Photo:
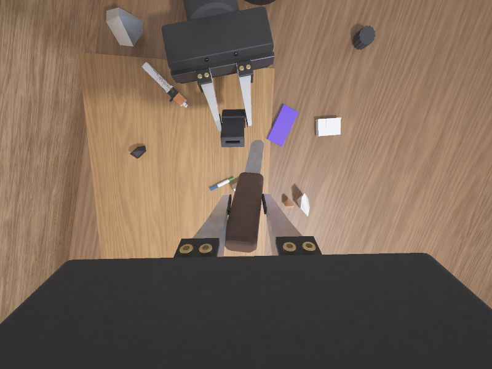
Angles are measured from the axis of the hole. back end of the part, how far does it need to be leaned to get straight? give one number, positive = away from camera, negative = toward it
+6°
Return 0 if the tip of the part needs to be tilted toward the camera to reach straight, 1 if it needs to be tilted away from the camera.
0
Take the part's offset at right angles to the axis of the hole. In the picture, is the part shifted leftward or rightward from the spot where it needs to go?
It's shifted rightward.
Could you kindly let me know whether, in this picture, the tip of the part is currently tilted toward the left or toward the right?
The tip is tilted toward the right.
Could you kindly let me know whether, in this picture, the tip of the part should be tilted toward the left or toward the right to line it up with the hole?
The tip should be tilted toward the left.
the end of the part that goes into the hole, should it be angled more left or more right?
left
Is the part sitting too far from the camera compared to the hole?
No
